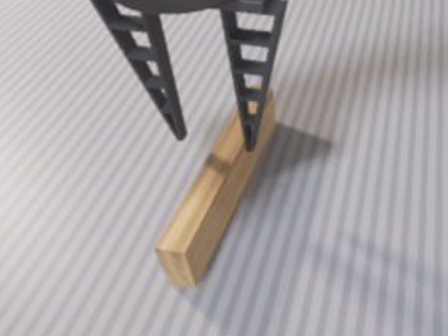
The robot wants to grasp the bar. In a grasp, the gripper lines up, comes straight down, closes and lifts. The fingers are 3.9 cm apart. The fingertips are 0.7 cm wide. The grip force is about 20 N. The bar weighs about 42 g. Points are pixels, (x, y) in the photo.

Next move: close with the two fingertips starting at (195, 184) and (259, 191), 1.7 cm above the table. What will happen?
It's held firmly, and lifts cleanly.
